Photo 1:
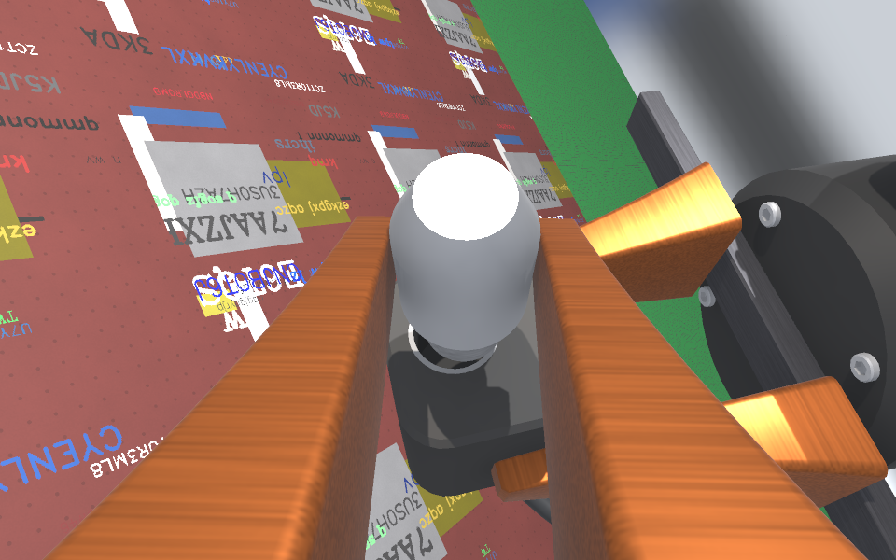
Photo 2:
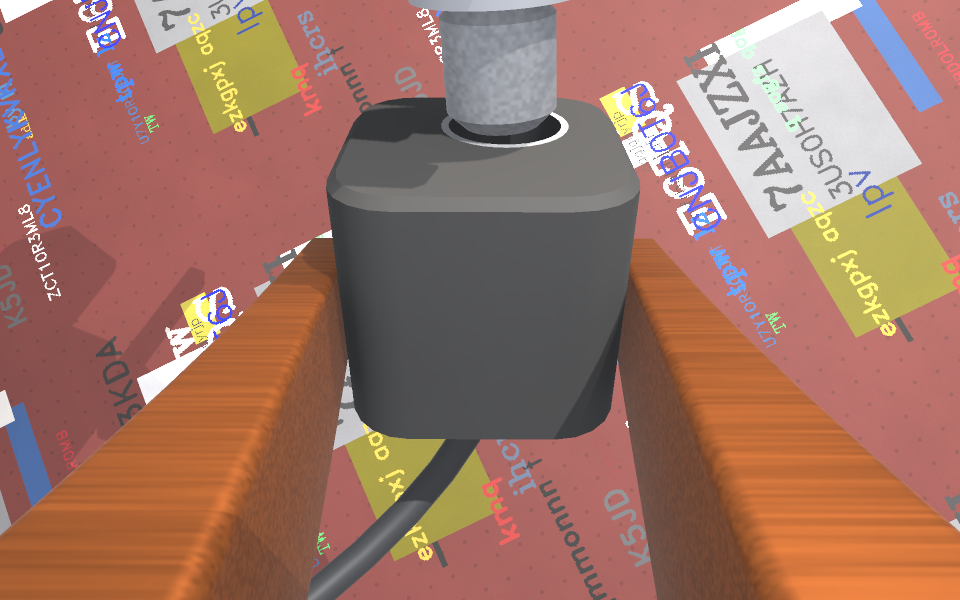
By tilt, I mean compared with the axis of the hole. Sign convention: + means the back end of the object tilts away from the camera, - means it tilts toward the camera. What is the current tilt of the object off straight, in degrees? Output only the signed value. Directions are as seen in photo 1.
-3
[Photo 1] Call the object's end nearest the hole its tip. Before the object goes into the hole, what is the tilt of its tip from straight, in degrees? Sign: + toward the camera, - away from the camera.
-3°
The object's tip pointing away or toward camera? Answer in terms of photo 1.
away
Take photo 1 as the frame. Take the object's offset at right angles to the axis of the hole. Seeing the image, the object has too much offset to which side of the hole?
The right
